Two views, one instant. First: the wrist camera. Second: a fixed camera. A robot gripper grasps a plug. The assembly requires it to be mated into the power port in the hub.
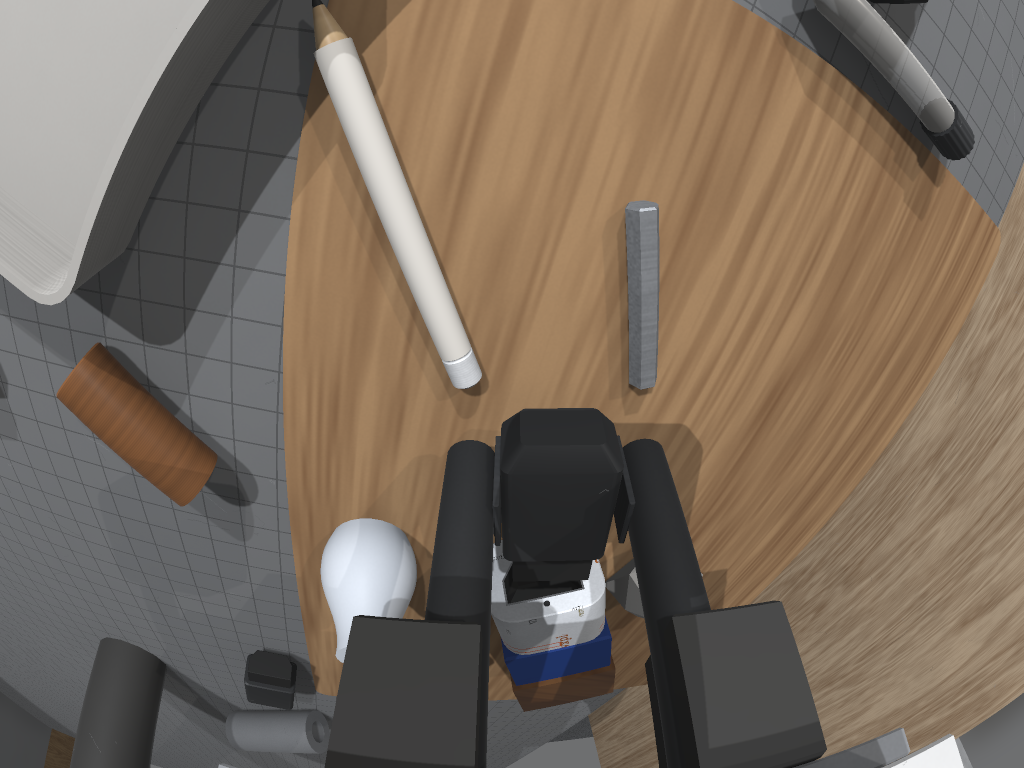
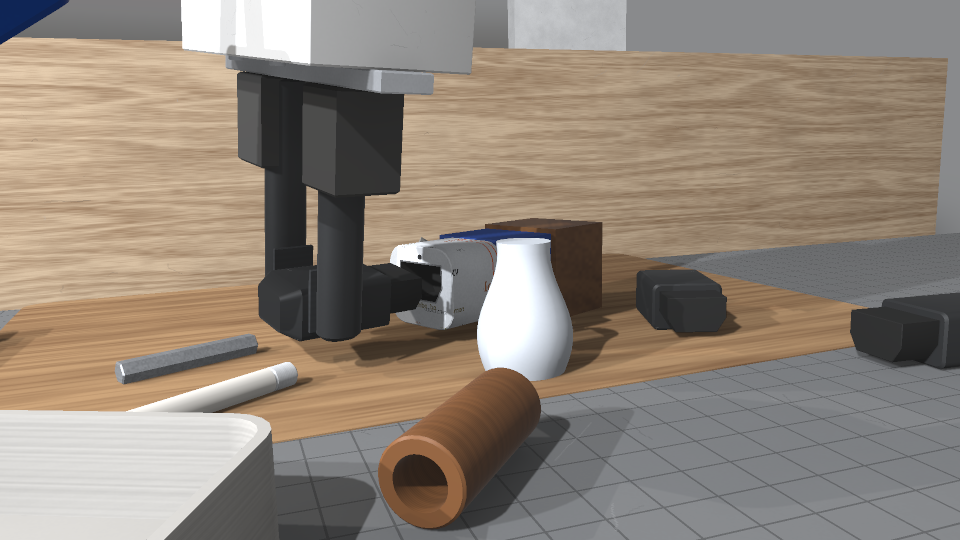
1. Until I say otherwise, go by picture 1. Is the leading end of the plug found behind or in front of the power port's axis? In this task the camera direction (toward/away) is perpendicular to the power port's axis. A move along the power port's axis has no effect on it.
behind
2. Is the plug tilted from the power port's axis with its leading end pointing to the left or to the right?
left
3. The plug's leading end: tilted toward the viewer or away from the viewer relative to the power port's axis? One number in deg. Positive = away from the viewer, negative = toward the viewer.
-0.1
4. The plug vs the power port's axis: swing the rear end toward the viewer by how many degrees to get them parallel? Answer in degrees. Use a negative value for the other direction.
0.1
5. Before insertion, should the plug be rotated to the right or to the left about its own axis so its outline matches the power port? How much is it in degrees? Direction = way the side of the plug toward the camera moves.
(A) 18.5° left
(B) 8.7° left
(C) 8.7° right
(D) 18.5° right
C
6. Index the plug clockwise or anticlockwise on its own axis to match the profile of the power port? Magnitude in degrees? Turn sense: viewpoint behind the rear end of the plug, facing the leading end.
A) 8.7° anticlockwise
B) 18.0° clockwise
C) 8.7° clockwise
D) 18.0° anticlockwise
A
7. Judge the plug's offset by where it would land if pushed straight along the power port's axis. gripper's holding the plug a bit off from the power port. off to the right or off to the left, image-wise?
to the right
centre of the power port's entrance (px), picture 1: (541, 577)
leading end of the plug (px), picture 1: (549, 562)
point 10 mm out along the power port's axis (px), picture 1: (537, 561)
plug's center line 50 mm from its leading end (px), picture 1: (560, 448)
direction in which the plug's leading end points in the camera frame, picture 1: [0.00, 0.81, 0.58]
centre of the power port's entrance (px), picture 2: (420, 281)
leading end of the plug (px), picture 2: (405, 286)
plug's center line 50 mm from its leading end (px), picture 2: (287, 304)
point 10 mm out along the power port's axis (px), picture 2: (401, 285)
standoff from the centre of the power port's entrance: 0.0049 m
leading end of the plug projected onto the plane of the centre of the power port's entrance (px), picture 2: (415, 284)
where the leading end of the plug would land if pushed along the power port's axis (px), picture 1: (551, 570)
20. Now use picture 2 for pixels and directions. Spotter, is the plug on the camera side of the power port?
No
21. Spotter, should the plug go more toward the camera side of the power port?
Yes
